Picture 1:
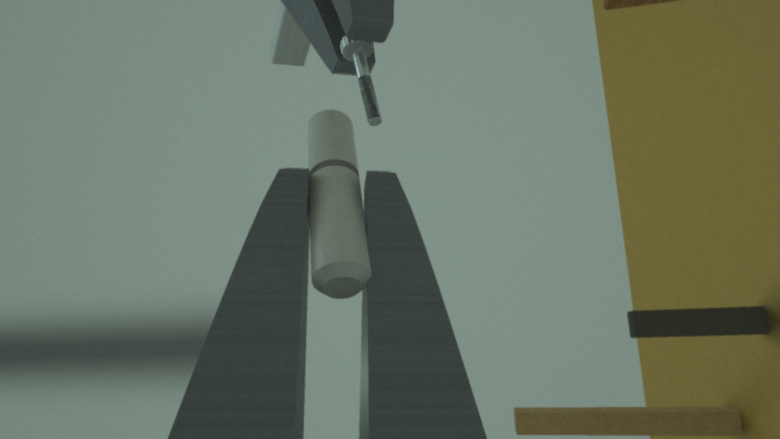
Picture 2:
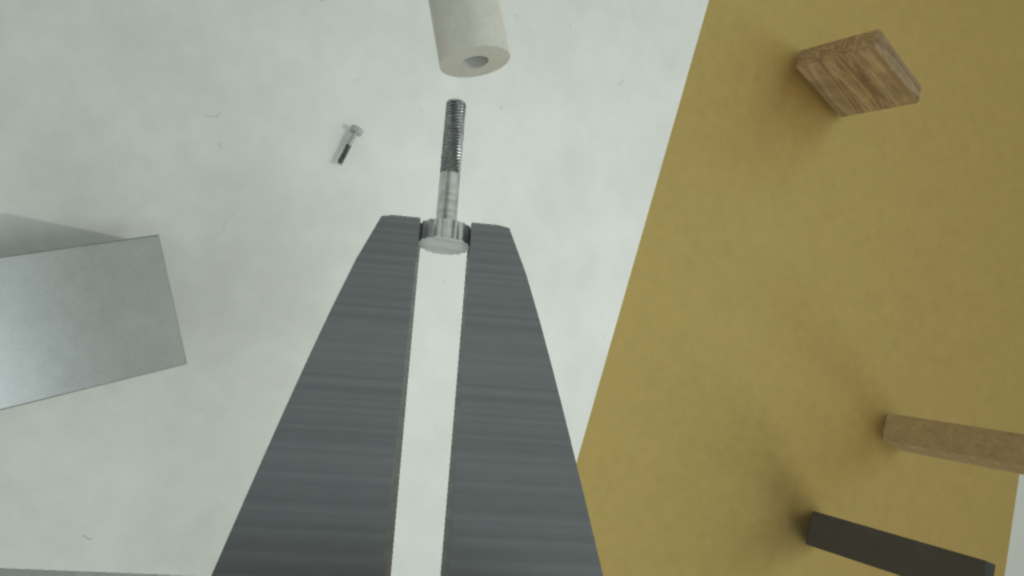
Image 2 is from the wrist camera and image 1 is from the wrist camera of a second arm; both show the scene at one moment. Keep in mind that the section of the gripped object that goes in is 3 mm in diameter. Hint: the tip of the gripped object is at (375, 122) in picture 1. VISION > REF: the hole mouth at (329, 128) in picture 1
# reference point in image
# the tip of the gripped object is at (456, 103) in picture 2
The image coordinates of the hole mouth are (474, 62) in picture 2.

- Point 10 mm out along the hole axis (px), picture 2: (487, 134)
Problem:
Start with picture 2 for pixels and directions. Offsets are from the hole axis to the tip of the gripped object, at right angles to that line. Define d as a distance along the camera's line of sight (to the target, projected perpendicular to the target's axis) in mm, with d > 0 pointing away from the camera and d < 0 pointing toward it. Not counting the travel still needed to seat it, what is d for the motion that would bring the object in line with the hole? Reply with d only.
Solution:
-8.9
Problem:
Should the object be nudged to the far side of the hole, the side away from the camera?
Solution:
No
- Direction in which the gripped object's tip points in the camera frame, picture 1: [0.21, 0.89, -0.40]
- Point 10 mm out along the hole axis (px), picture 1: (327, 99)
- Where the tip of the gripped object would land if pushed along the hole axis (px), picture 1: (376, 127)
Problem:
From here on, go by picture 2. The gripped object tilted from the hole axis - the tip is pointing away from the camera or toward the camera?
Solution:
Away
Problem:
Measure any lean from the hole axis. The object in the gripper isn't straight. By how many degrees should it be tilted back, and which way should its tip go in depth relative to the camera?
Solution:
12°, tip toward the camera
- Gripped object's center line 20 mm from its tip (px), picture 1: (357, 50)
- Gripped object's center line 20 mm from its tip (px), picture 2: (445, 231)
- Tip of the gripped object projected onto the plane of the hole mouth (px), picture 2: (454, 91)
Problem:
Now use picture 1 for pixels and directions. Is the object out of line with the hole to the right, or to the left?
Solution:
right
